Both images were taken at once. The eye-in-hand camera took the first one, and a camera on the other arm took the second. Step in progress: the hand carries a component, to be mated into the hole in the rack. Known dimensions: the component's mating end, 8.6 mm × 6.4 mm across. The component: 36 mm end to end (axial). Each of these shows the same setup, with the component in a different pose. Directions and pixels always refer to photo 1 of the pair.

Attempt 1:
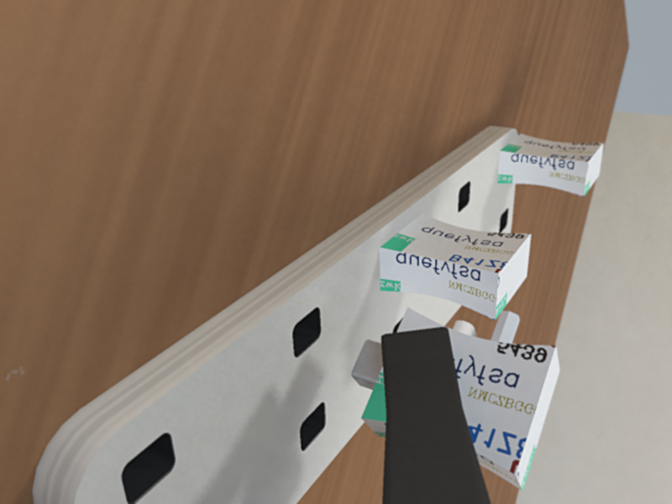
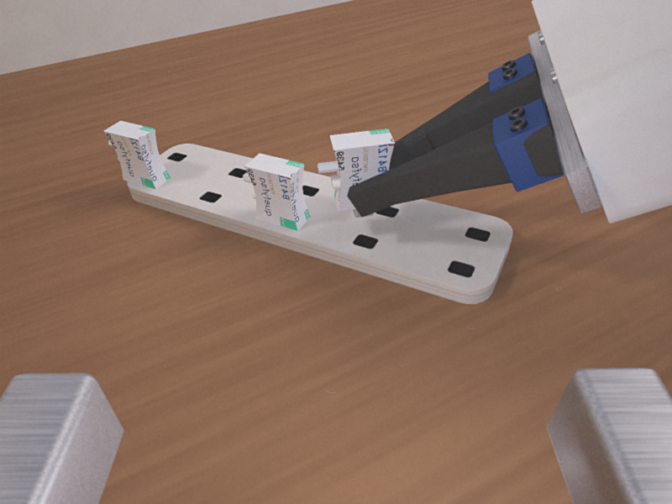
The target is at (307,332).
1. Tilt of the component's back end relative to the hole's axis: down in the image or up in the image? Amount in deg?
0°

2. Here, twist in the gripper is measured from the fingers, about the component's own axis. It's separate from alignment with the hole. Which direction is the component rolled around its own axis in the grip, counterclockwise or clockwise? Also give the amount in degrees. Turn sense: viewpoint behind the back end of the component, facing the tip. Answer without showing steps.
19° counterclockwise

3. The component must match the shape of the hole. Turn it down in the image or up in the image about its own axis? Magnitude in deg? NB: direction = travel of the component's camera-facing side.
35° up

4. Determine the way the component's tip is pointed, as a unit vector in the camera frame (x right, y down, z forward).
[-0.85, -0.20, 0.48]

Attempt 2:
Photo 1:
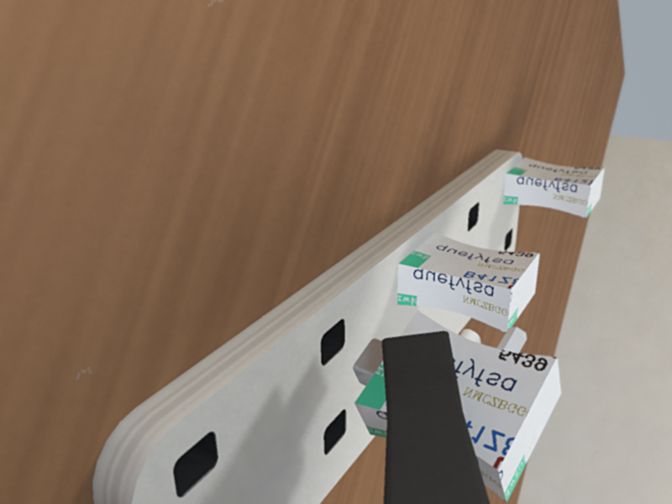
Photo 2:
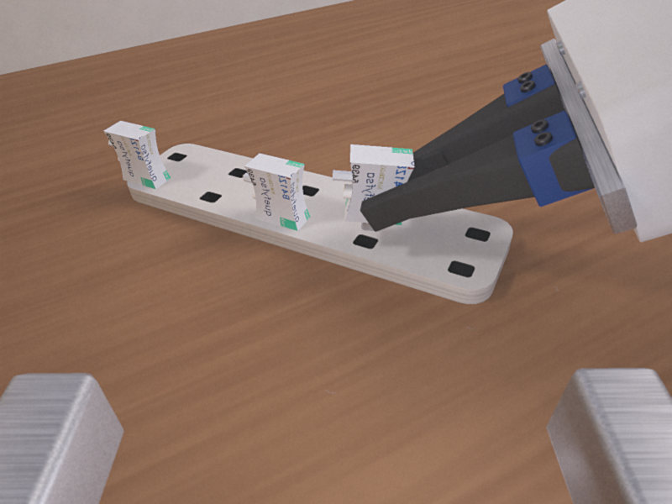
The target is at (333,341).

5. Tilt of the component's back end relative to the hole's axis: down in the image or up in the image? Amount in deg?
4° down

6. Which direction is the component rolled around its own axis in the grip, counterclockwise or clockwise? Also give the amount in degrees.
7° counterclockwise

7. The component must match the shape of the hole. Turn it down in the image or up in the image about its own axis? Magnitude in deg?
25° up

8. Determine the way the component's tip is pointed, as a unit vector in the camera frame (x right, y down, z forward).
[-0.78, -0.24, 0.58]

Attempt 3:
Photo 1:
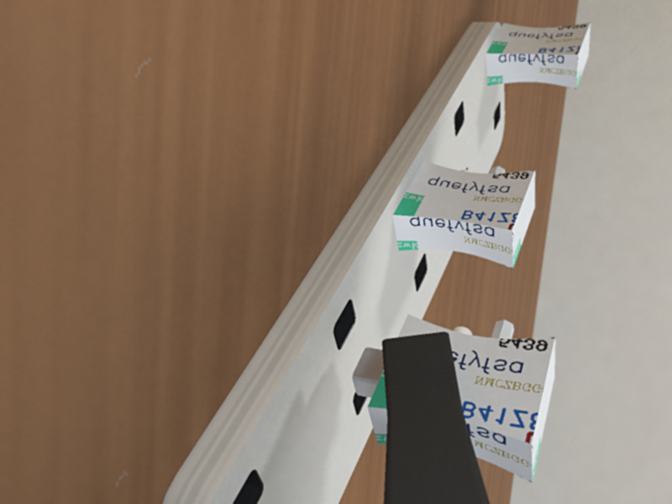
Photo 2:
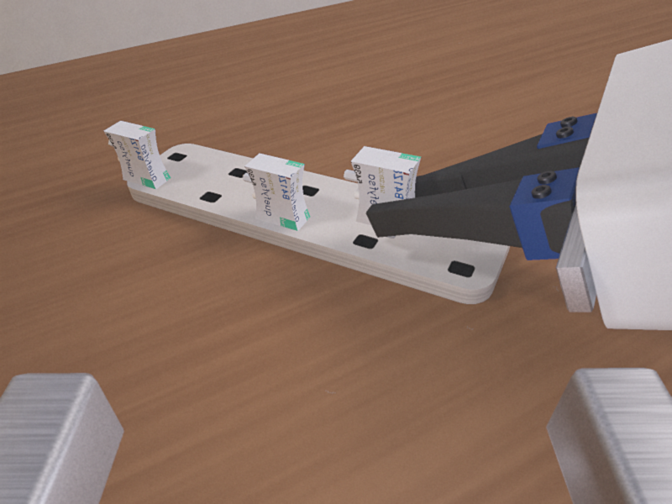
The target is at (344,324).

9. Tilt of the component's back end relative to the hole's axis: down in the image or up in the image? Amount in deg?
2° up

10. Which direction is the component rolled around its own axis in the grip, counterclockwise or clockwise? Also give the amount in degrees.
0°

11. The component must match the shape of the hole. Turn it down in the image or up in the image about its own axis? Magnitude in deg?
1° down

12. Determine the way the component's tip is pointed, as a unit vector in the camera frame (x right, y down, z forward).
[-0.90, -0.11, 0.42]

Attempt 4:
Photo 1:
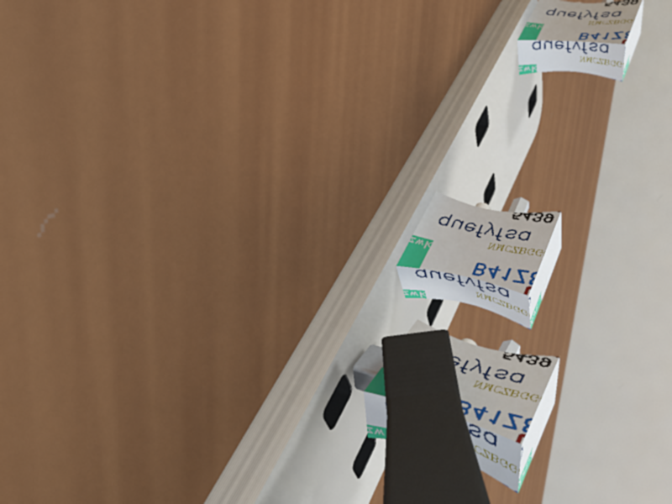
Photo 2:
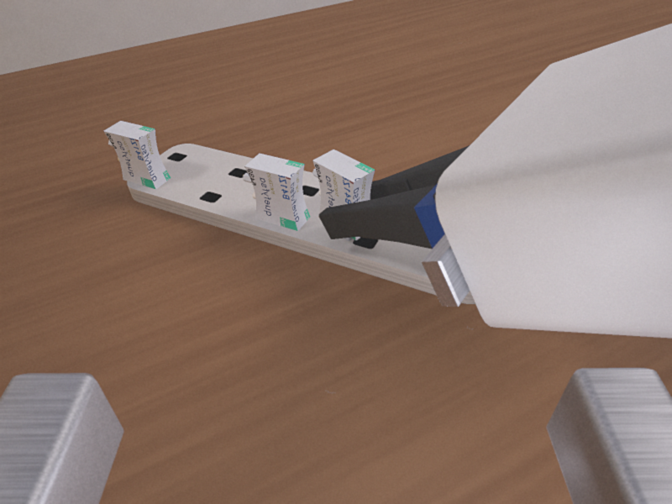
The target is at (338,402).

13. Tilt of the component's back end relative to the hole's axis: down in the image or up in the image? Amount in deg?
0°

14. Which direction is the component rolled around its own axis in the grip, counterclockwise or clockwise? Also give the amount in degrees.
11° clockwise

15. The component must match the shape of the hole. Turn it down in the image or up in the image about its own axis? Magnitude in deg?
19° down

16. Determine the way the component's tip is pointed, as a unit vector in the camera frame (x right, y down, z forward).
[-0.86, -0.19, 0.47]

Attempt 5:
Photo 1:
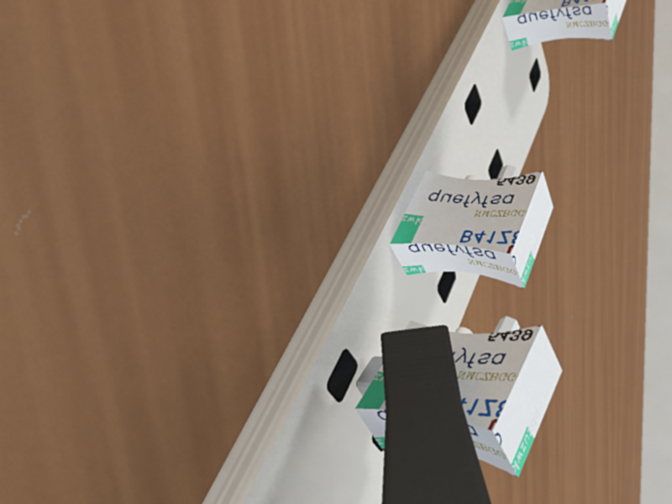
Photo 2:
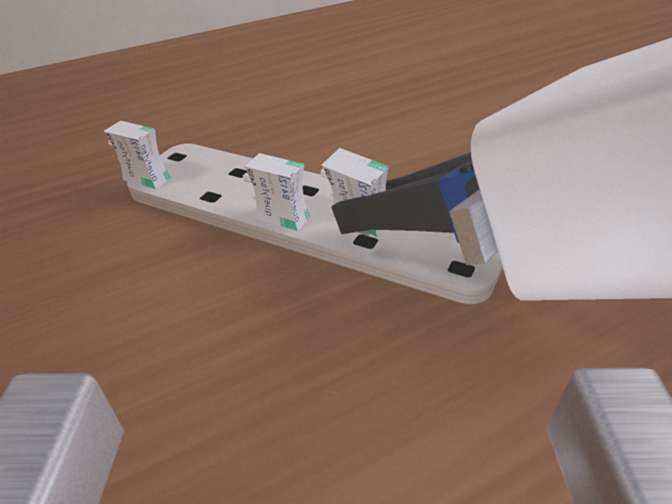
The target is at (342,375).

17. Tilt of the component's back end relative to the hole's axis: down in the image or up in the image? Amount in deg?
5° up

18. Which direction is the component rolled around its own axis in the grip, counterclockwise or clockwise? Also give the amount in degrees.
1° counterclockwise

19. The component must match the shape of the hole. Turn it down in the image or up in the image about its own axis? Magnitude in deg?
11° down

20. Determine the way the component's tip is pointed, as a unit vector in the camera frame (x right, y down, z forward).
[-0.73, 0.04, 0.68]
